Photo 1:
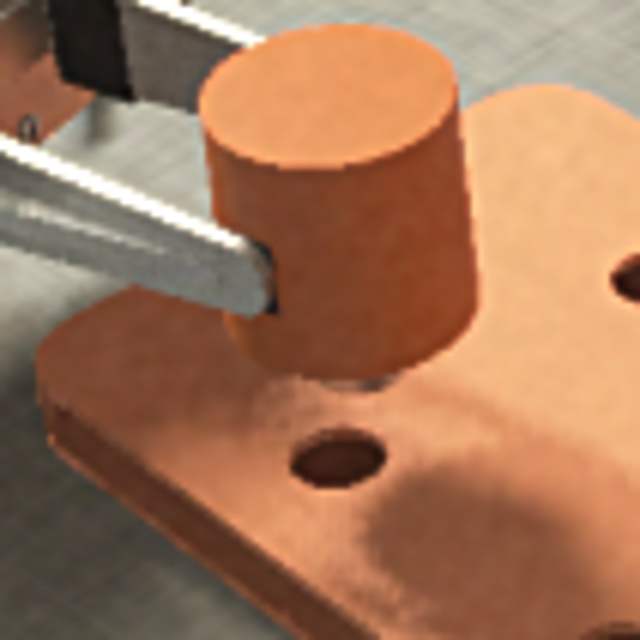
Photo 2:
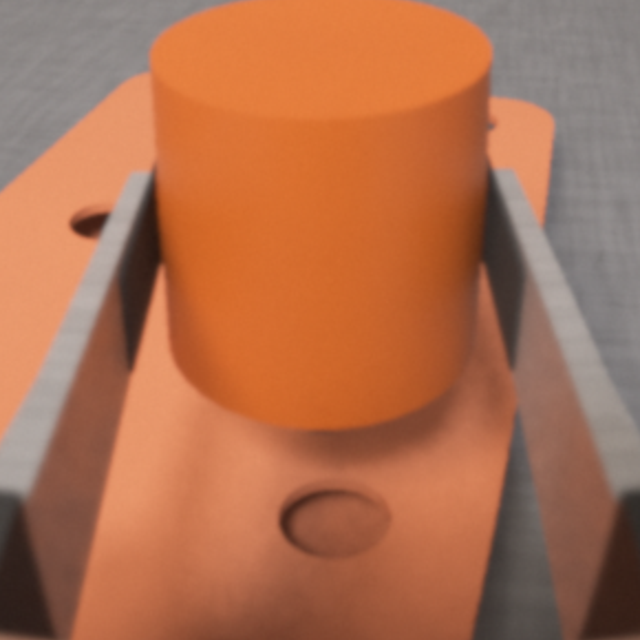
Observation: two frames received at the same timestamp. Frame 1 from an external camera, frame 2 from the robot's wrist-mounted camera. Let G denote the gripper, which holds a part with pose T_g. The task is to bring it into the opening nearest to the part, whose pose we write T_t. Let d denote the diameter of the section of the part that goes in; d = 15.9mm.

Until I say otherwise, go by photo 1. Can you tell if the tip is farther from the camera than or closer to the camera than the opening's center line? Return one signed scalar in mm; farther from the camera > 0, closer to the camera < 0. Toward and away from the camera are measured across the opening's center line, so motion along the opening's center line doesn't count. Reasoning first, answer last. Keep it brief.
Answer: Photo 1: tip at [360, 366], opening at [338, 457]
Photo 2: tip at [321, 397], opening at [334, 517]
Let g be the gap along the axis, d the offset away from photo 1's camera, and s the offset to the right in photo 1
s ≈ 5.3 mm
In photo 1 it looks 13.8 mm out along the axis: 0.79 g + 0.61 d = 13.8
In photo 2 it looks 16.6 mm out along the axis: 0.67 g - 0.5 d + 0.55 s = 16.6
Solving: g = 19.0 mm, d = -1.9 mm
So: -1.9
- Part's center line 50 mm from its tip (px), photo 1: [329, 102]
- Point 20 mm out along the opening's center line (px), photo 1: [325, 358]
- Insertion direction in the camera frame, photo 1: [0.07, 0.81, 0.59]
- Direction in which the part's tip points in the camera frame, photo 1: [0.07, 0.81, 0.59]
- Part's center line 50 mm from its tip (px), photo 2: [320, 58]
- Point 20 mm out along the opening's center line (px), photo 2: [337, 417]
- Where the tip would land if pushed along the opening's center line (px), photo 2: [320, 491]
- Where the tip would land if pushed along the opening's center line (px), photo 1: [371, 461]
